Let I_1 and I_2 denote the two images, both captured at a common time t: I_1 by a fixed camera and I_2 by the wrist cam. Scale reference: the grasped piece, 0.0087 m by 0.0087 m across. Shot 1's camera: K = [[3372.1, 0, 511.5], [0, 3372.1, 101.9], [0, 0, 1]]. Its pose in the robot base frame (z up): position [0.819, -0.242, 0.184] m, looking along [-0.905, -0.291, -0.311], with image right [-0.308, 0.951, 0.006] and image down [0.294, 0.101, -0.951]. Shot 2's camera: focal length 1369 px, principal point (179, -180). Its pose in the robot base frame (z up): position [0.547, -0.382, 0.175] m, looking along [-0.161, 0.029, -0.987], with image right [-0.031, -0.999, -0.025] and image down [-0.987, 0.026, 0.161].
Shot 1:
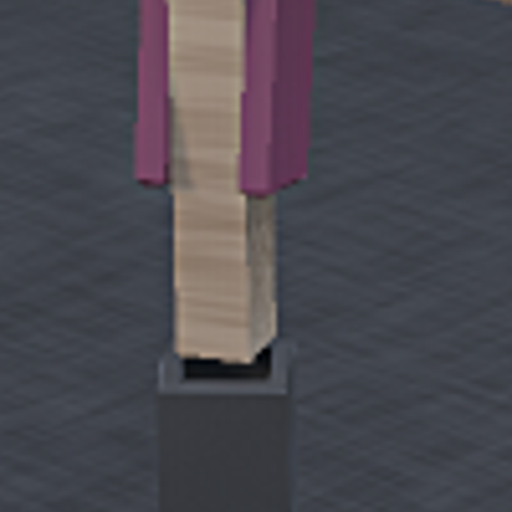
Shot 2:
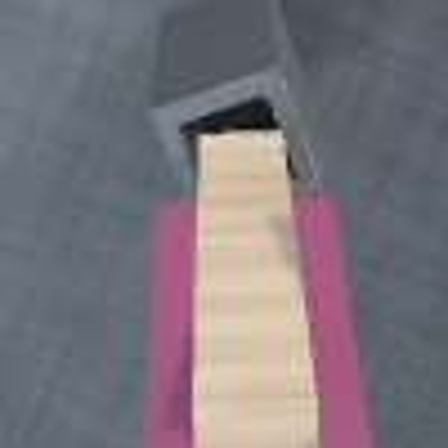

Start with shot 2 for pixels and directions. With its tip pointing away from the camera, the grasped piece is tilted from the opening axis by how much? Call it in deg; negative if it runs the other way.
0
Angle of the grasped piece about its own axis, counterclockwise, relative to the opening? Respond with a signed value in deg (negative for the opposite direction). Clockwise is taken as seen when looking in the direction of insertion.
-17
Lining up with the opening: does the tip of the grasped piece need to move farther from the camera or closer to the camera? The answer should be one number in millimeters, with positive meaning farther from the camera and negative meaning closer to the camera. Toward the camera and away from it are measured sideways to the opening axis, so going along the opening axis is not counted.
-1
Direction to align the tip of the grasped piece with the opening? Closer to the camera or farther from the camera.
Closer
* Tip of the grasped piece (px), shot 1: (226, 344)
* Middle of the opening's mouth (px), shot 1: (226, 363)
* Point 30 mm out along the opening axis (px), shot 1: (221, 115)
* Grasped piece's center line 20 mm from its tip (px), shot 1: (223, 180)
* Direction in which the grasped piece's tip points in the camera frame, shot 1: [-0.01, 0.95, 0.31]
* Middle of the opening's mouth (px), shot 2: (237, 152)
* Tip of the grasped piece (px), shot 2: (243, 171)
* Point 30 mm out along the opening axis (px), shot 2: (243, 291)
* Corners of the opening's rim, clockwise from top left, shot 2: (178, 126), (265, 95), (296, 178), (210, 207)
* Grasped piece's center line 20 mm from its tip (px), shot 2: (247, 261)
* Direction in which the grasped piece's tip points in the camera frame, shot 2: [0.02, -0.16, 0.99]
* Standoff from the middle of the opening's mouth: 2 mm
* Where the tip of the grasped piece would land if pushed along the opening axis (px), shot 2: (242, 164)
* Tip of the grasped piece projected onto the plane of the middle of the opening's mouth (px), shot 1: (227, 358)
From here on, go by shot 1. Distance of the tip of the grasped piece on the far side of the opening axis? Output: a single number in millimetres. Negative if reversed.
2
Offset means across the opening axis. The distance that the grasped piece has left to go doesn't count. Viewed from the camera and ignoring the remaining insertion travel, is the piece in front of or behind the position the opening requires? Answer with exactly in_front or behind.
behind
